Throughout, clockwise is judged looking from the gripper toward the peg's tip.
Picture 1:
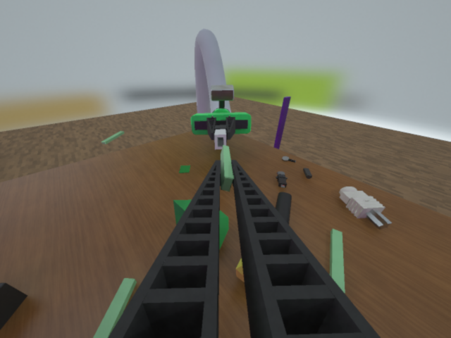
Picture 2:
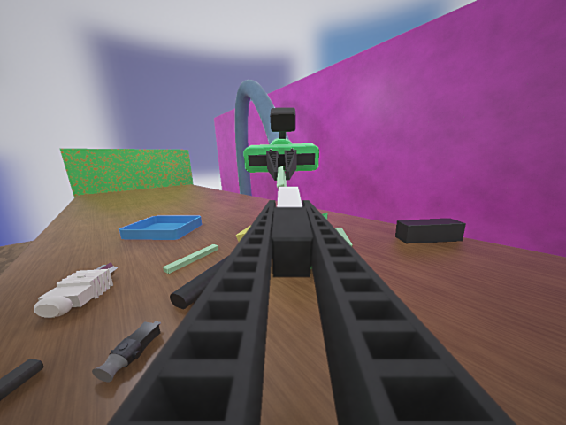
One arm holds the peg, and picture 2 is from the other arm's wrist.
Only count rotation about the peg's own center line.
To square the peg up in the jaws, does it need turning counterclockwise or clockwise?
counterclockwise

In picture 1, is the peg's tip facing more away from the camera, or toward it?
away
